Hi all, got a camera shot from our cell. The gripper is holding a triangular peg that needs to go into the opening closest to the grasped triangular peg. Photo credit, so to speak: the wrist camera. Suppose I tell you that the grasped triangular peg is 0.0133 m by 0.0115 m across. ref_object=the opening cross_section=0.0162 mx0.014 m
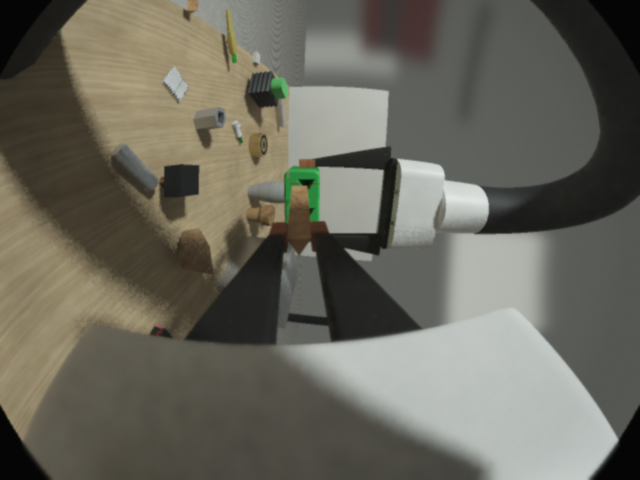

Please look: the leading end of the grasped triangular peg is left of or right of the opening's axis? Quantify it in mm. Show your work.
Tip at [299, 189], opening at [305, 184]
Gap along the axis ≈ 12.6 mm
Pushed straight in, it lands at [300, 187]
Its miss has a component of 5.4 px left
Scale that way ≈ 1.04 px/mm
Offset = 5.4 / 1.04 = 5.2 mm
Answer: Left, 5.2 mm

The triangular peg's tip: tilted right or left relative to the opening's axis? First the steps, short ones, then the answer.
Tip at [299, 189]
50 mm back along its center line: [299, 210]
If it were straight, that would be at [294, 203]
The difference has a component of 4.5 px right
At about 1.43 px/mm, that's 4.5 / 1.43 = 3.1 mm
Its back end leans asin(3.1 / 50) = 4° that way, so its tip points left
Answer: Left

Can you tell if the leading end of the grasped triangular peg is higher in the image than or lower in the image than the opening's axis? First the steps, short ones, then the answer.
Tip at [299, 189], opening at [305, 184]
Gap along the axis ≈ 12.6 mm
Pushed straight in, it lands at [300, 187]
Its miss has a component of 2.9 px down in the image
Scale that way ≈ 1.02 px/mm
Offset = 2.9 / 1.02 = 2.8 mm
Answer: Lower

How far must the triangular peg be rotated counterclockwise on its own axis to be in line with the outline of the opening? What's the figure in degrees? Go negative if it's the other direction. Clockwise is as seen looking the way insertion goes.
1

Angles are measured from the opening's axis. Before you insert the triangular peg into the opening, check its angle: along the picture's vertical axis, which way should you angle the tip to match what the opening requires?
Down
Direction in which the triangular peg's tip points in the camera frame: [-0.08, -0.50, 0.86]
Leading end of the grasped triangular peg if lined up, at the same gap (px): [305, 186]
